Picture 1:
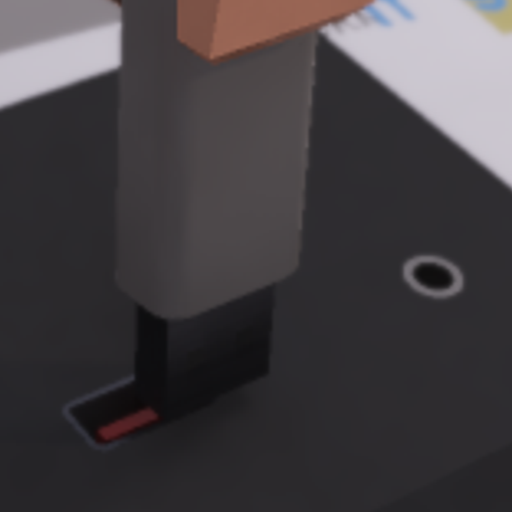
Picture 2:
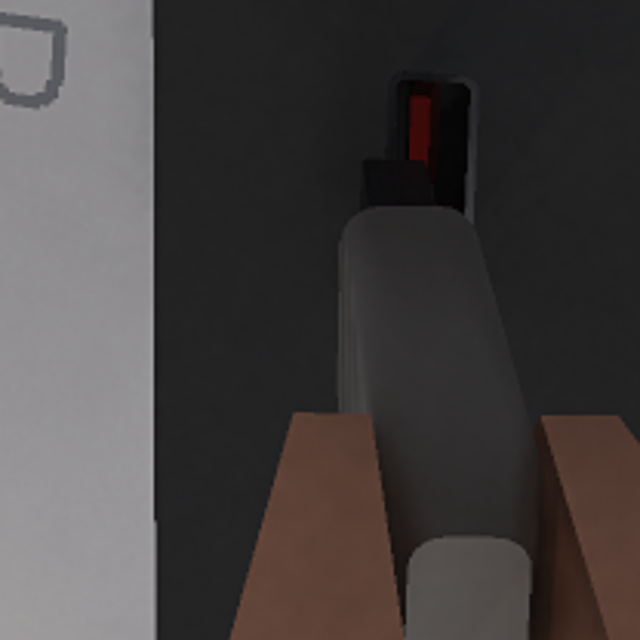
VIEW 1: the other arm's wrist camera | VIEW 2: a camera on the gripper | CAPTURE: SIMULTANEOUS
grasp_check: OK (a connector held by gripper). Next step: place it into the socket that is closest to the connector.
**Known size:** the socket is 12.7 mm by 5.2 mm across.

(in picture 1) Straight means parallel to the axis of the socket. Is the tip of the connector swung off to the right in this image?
Yes.

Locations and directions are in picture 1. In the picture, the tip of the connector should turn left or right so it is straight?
left

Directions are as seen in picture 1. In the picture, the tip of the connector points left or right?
right

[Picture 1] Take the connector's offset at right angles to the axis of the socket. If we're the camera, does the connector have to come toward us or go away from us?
toward us

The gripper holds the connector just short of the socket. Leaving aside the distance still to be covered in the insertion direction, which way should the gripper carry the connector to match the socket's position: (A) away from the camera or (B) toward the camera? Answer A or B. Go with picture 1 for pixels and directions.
B

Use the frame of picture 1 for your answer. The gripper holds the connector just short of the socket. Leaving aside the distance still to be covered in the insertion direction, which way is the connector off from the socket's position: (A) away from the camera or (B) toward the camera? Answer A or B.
A

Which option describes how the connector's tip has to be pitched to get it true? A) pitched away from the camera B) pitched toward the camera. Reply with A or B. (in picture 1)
A

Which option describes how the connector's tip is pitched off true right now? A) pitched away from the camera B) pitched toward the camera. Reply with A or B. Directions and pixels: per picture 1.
B

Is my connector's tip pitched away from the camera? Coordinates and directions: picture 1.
No.

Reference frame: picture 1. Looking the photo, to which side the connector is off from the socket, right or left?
Right
